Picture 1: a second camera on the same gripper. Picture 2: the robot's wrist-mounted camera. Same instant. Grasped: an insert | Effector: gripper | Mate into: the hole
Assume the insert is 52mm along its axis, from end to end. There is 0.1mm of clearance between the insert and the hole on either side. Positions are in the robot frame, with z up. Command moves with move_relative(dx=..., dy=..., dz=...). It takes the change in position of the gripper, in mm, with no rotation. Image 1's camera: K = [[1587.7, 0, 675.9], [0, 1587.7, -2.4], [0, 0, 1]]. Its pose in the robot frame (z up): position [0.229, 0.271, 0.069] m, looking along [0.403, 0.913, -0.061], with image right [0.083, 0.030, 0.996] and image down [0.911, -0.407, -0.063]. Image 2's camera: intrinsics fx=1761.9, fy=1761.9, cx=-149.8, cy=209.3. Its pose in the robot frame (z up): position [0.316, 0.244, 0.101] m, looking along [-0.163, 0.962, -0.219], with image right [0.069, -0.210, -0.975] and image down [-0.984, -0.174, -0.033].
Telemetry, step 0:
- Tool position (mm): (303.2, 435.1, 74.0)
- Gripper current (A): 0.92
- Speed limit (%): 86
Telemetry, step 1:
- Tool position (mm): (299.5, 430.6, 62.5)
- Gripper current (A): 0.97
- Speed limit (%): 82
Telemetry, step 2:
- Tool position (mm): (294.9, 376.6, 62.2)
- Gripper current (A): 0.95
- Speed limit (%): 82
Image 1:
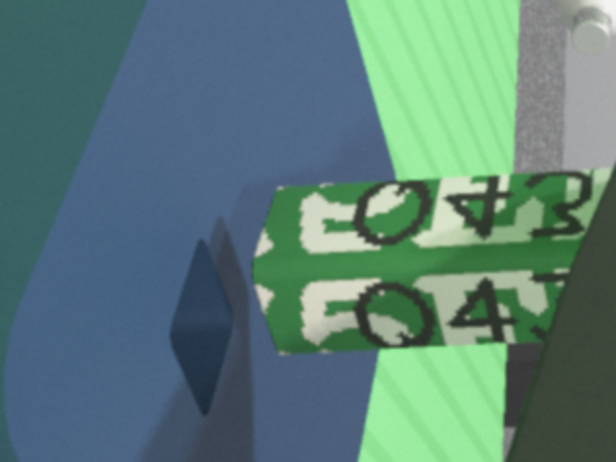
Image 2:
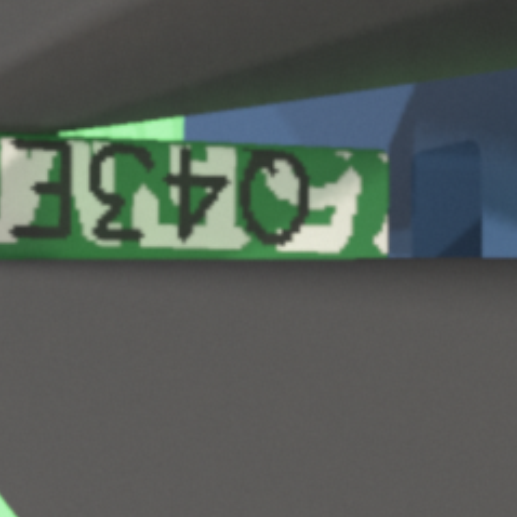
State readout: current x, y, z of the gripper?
(294.9, 376.6, 62.2)
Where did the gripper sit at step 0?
(303.2, 435.1, 74.0)
